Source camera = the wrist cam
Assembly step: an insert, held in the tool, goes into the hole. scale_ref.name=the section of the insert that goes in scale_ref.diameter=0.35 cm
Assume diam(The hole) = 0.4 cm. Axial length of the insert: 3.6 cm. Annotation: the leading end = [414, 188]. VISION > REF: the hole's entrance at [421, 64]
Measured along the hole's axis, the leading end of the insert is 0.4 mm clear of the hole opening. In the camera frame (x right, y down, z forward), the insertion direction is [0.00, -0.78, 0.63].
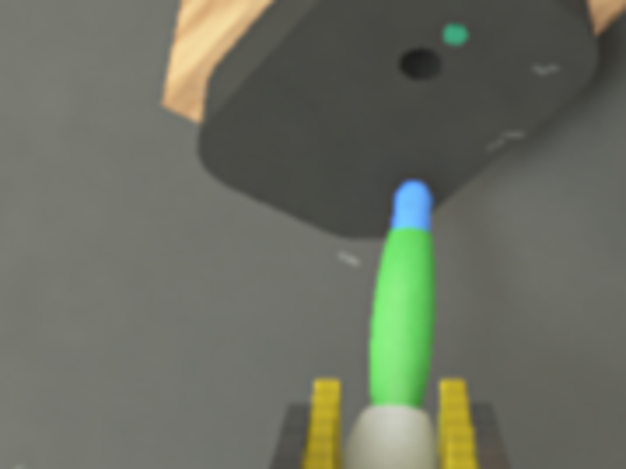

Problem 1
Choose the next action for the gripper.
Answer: Tilt the insert's back end 5° to the right and 11° nearer to the camera, pivoting on its leading end. Move the insert 1 mm to the right and 16 mm nearer to the camera. Then guide it straight in.
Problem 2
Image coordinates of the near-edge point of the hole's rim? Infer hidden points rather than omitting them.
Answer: [420, 48]
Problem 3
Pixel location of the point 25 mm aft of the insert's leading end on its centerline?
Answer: [394, 429]
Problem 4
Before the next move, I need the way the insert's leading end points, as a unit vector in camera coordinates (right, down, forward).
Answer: [0.08, -0.88, 0.46]
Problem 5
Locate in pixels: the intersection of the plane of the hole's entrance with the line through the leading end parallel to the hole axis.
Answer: [414, 185]
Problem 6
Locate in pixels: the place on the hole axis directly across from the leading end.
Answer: [421, 67]
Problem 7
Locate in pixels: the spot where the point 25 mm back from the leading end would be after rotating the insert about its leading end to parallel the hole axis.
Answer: [418, 407]
